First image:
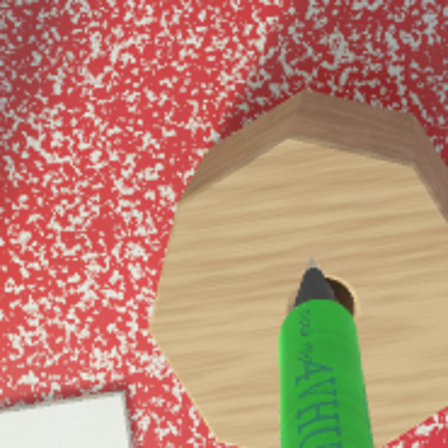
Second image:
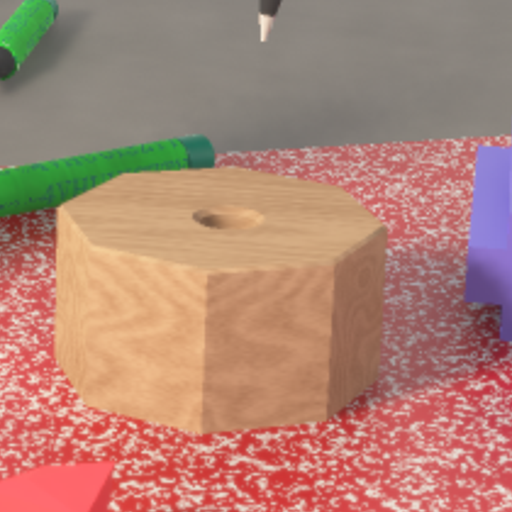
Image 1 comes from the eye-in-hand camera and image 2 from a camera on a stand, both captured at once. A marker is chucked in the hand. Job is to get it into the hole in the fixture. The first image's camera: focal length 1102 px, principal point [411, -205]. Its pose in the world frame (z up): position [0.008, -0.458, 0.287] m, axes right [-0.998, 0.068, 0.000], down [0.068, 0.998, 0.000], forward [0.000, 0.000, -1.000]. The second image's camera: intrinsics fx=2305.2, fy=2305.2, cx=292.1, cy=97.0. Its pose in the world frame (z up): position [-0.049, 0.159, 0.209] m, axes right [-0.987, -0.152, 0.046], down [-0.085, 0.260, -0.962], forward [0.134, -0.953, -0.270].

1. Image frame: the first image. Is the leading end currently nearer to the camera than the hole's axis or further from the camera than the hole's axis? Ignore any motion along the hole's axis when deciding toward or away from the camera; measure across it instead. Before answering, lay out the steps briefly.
The first image: leading end at [311, 260], hole at [323, 311]
The second image: leading end at [263, 40], hole at [228, 217]
Let g be the gap along the axis, d the offset away from the first image's camera, and s the offset to the right in the first image
s ≈ -4.5 mm
In the first image it looks -8.4 mm out along the axis: 0.43 g + 0.9 d + 0.02 s = -8.4
In the second image it looks 42.6 mm out along the axis: 0.95 g - 0.29 d - 0.13 s = 42.6
Solving: g = 36.1 mm, d = -26.5 mm
Answer: Nearer
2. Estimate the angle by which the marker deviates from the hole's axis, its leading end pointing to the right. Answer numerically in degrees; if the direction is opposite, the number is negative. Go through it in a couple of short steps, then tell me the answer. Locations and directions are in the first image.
Leading end at [311, 260]
50 mm back along its center line: [324, 417]
If it were straight, that would be at [281, 402]
The difference has a component of 45.5 px to the right
At about 6.71 px/mm, that's 45.5 / 6.71 = 6.8 mm
Its back end leans asin(6.8 / 50) = 8° that way, so its leading end points to the left
Answer: -8
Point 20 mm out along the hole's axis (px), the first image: [316, 356]
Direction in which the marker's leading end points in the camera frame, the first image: [-0.13, -0.05, 0.99]
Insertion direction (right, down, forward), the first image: [0.00, 0.00, 1.00]
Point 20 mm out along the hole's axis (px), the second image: [231, 135]
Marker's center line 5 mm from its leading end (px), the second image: [266, 21]
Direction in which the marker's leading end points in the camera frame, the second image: [-0.16, 0.93, 0.34]
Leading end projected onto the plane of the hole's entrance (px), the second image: [257, 184]
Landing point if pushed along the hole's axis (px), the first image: [326, 193]
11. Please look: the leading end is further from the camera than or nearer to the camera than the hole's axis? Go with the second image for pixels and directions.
Further
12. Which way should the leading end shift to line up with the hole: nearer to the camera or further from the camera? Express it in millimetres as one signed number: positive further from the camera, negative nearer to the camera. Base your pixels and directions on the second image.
-25.9
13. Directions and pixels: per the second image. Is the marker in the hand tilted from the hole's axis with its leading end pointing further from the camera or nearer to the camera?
Further
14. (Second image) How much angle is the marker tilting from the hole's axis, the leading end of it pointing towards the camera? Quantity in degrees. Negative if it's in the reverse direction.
-5
